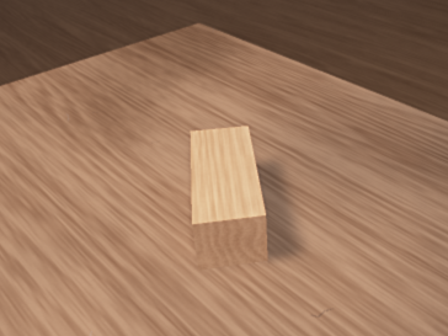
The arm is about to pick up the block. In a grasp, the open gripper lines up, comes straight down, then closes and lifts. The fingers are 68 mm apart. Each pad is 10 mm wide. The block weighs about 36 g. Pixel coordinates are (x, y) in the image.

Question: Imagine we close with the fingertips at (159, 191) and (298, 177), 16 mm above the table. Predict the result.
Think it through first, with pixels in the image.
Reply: Way in: clear.
The fingers overlap it by 11 mm from their tips.
Width at the pads: 30 mm
Once gripped, the pads press on it head-on.
Weight: about 36 g
Center of mass: (225, 190), 1 mm horizontally from the middle of where it's gripped
The pads can hold that.
Answer: It's held firmly, and lifts cleanly.
